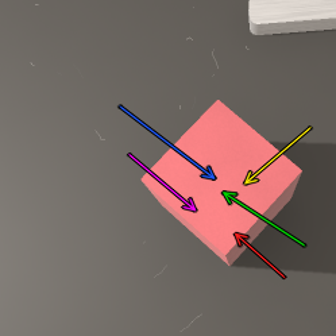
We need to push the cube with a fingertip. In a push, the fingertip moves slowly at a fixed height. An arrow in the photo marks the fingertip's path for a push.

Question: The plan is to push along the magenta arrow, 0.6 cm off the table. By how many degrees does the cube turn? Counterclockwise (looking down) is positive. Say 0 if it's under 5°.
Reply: 34
